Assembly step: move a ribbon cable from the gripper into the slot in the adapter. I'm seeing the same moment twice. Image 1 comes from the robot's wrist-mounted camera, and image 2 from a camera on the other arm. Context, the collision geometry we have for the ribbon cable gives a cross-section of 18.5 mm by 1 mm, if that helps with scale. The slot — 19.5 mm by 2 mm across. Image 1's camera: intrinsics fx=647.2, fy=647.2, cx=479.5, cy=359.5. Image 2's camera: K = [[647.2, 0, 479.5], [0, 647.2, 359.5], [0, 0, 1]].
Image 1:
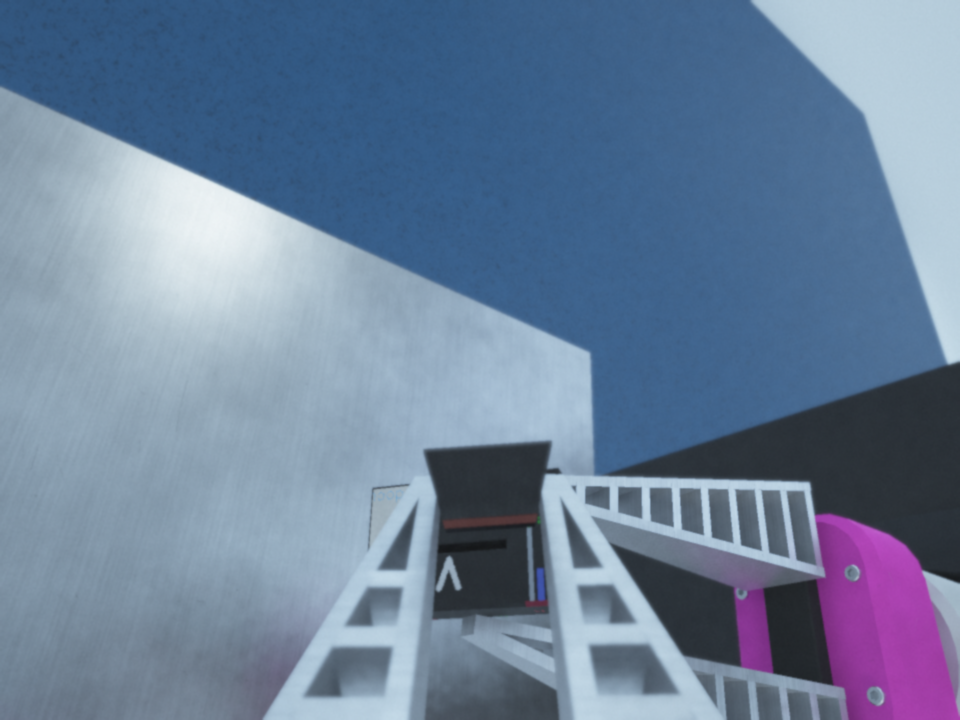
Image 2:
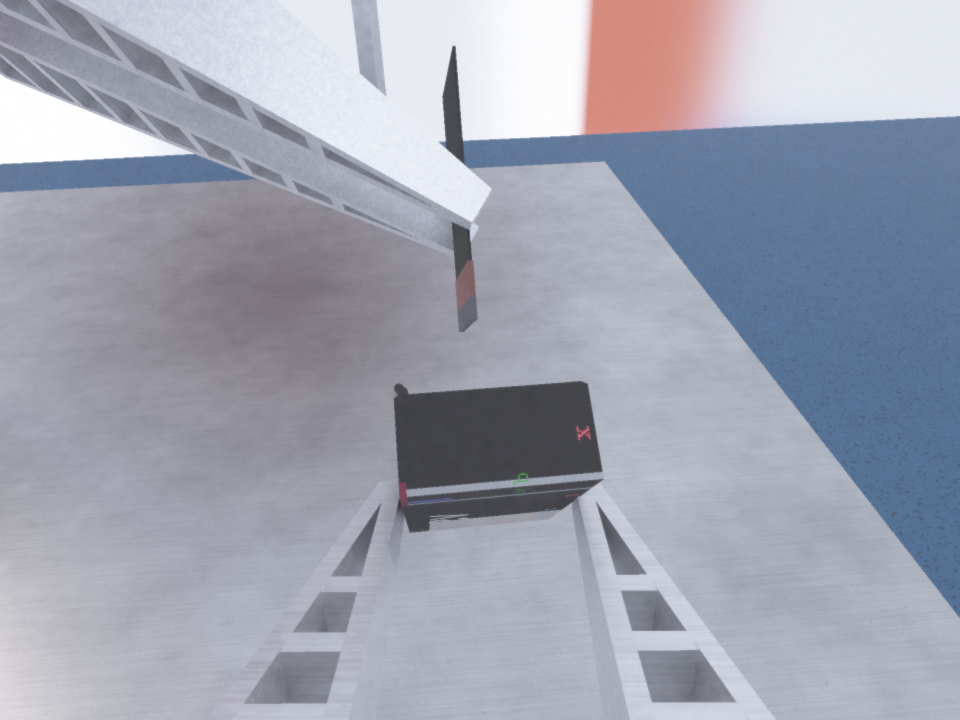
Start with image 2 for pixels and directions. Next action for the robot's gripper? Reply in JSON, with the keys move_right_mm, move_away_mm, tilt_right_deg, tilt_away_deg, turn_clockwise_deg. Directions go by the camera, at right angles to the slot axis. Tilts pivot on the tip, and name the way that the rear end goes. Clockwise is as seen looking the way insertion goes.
{"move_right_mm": -1.0, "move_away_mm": 10.9, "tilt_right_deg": -2, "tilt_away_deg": 17, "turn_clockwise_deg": 3}
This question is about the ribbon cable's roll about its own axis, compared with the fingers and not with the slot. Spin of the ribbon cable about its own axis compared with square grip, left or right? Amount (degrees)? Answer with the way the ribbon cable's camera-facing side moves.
Right, 3°
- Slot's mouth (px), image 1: (465,546)
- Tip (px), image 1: (490,527)
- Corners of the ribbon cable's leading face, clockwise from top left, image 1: (445,528), (534,522), (534,527), (446,533)
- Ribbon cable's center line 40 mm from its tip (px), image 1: (488,464)
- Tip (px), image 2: (467,326)
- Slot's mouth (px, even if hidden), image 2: (472,425)
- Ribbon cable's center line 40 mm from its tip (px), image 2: (451,113)
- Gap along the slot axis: 15.7 mm
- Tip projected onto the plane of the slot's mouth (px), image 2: (476,408)
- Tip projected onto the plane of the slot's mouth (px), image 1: (510,543)
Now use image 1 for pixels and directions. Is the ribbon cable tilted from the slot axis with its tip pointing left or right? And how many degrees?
Left, 17°
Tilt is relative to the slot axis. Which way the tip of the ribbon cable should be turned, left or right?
It should be turned to the right.
